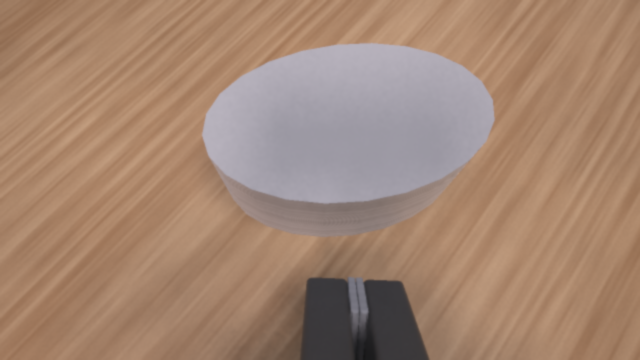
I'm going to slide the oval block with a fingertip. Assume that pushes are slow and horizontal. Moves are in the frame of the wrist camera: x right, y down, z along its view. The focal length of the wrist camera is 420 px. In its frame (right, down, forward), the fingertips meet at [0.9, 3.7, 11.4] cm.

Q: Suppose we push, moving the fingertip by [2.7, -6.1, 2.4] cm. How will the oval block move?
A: It slides, and turns counterclockwise by about 35° (seen from above).

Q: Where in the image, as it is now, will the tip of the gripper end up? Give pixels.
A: [427, 105]

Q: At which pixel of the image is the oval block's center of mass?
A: [345, 146]
